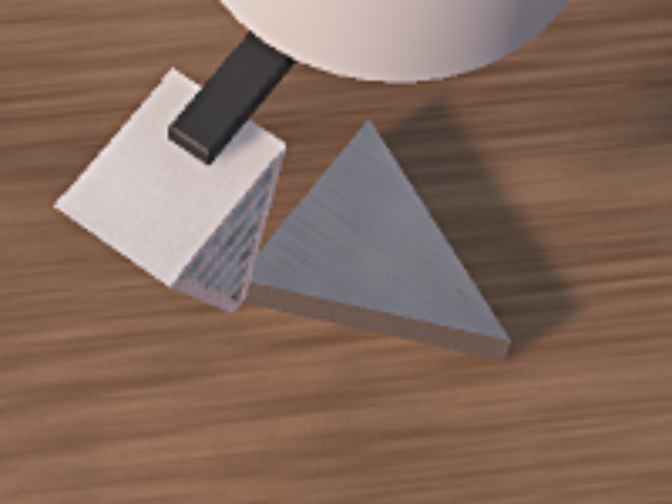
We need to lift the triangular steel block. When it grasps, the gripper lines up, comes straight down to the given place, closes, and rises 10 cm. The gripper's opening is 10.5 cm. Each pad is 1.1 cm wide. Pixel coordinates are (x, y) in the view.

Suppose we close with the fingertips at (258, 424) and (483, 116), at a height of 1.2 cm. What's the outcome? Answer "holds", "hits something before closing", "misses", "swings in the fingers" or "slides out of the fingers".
holds
